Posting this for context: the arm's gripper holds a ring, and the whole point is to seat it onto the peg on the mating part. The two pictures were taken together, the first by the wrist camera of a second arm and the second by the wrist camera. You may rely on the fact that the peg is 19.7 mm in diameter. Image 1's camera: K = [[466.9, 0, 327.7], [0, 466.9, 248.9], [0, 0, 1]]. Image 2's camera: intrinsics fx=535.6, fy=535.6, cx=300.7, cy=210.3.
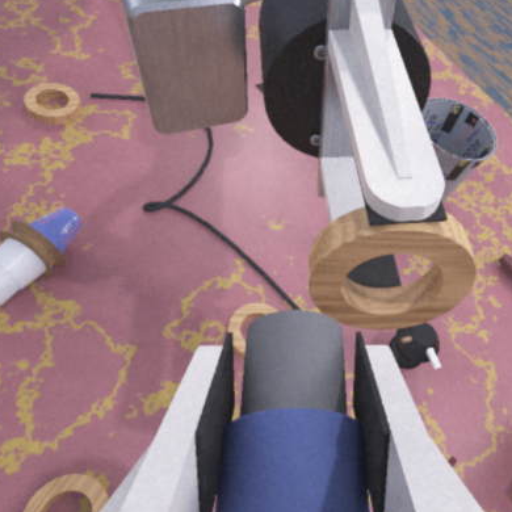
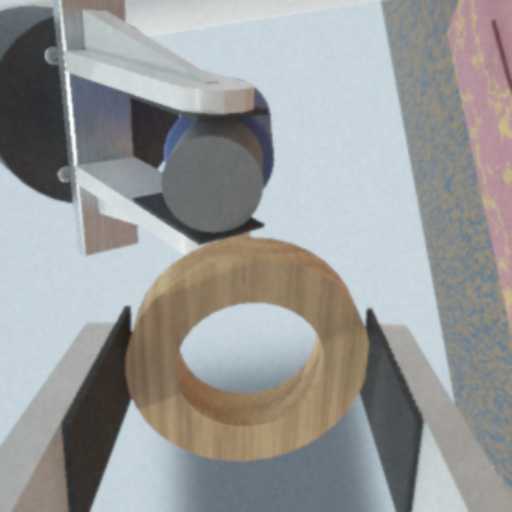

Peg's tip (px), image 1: (294, 333)
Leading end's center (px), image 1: (392, 286)
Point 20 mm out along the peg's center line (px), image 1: (295, 255)
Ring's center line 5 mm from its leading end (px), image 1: (389, 270)
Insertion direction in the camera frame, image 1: [0.03, 0.80, -0.60]
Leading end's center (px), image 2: (248, 338)
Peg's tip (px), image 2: (212, 185)
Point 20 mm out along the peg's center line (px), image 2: (202, 225)
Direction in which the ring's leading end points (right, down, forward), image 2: [-0.14, -0.36, 0.92]
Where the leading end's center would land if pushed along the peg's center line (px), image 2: (250, 292)
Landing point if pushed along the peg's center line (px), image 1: (400, 349)
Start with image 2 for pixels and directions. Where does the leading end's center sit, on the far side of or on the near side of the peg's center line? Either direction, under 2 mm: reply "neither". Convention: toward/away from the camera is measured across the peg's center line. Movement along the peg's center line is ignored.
Far side
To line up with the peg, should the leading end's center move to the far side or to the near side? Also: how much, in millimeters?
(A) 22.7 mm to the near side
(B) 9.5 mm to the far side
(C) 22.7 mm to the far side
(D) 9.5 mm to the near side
A
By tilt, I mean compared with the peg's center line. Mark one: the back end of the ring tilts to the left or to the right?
right
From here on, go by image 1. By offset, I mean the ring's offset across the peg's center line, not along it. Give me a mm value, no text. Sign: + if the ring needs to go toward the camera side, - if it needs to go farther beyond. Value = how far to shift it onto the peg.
10.7
